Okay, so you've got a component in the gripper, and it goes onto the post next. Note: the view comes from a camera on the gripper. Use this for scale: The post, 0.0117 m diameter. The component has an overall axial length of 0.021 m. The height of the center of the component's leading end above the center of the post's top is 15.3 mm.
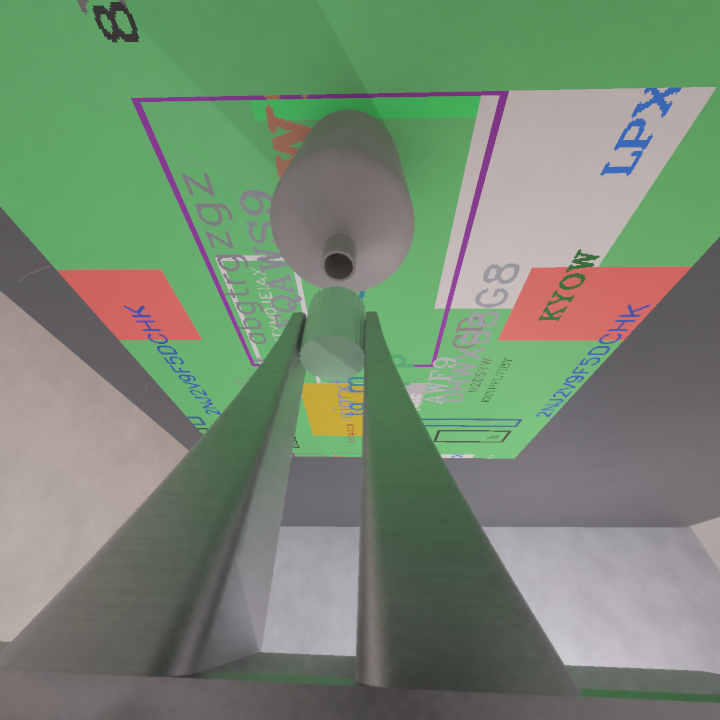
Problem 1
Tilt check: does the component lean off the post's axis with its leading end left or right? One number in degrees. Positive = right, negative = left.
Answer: -1
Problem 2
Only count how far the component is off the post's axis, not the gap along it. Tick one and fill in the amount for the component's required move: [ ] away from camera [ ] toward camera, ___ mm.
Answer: Toward camera, 5.8 mm
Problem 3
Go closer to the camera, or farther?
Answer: Closer.
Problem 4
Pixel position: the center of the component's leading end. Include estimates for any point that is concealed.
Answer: [337, 310]
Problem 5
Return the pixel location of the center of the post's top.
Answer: [338, 266]
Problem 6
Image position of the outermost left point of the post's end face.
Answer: [320, 264]
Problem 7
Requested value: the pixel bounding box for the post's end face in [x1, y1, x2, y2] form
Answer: [320, 250, 355, 282]
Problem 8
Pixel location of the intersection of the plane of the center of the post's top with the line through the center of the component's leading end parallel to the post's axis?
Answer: [340, 282]
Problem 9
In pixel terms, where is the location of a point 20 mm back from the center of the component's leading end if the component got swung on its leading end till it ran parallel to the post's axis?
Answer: [332, 357]
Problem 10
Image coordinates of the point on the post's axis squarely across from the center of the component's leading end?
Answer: [334, 294]
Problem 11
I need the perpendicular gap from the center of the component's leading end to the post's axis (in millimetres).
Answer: 5.9 mm
